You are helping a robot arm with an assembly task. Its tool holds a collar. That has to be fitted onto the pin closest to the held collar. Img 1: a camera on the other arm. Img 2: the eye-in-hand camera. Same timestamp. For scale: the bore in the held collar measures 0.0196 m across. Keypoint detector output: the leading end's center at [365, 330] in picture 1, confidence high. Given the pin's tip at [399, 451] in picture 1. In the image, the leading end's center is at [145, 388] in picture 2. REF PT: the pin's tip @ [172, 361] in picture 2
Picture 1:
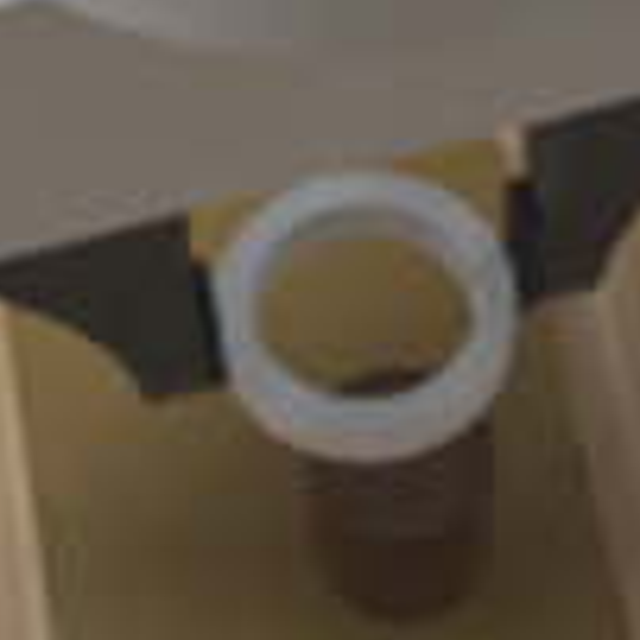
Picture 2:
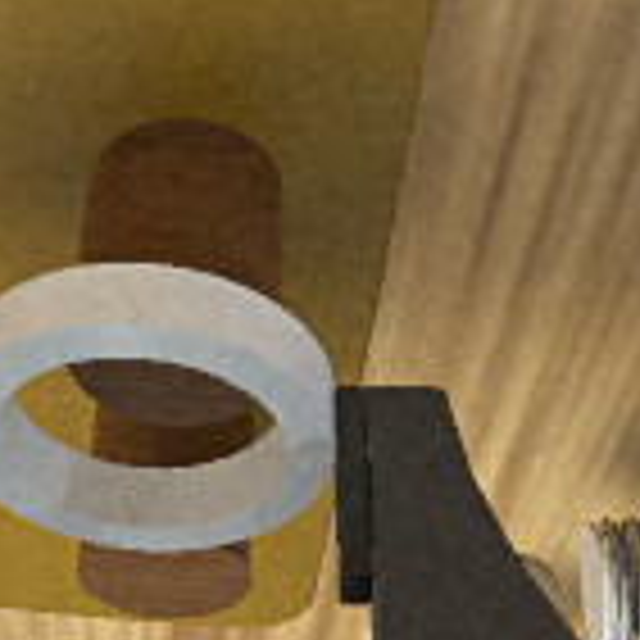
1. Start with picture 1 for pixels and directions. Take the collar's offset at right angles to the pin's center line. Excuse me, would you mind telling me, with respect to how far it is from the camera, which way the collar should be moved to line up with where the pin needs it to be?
Nearer the camera

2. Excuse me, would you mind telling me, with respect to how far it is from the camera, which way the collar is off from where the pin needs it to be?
Too far from the camera
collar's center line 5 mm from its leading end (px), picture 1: [364, 302]
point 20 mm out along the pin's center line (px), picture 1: [398, 346]
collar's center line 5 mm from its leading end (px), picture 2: [140, 445]
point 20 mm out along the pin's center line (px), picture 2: [156, 578]
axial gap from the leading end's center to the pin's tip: 9.2 mm
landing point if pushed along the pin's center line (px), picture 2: [155, 293]
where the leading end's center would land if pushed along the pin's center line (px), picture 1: [366, 378]

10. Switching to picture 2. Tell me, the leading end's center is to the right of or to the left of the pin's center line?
left

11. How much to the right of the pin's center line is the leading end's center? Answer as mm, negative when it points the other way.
-1.8
